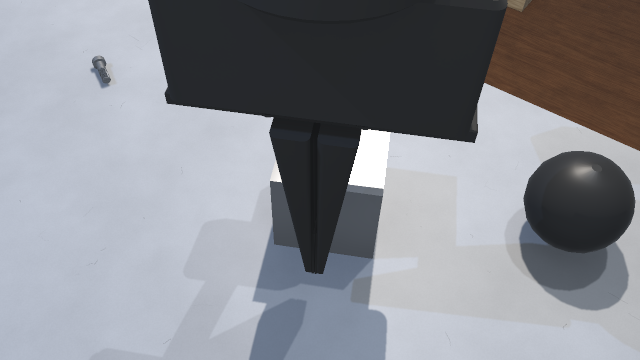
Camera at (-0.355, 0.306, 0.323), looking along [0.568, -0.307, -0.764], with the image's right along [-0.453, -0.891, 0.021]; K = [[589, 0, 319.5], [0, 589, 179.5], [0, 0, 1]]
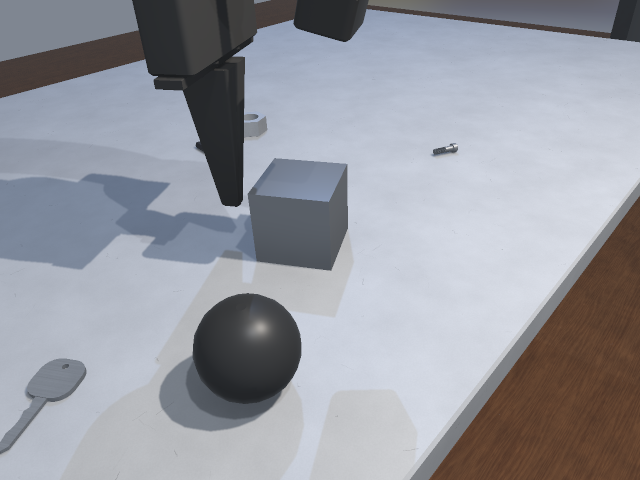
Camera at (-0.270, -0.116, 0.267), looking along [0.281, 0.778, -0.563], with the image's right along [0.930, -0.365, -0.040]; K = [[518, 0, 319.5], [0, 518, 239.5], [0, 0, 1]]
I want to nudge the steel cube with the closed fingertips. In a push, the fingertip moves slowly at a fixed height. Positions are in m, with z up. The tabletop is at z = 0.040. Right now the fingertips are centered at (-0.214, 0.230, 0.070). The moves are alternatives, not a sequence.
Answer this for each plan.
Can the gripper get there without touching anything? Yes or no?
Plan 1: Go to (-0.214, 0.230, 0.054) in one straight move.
Yes
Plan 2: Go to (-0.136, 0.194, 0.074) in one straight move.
No
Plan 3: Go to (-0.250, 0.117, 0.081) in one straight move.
Yes
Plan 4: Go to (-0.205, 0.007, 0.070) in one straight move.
No
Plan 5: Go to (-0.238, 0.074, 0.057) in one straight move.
No
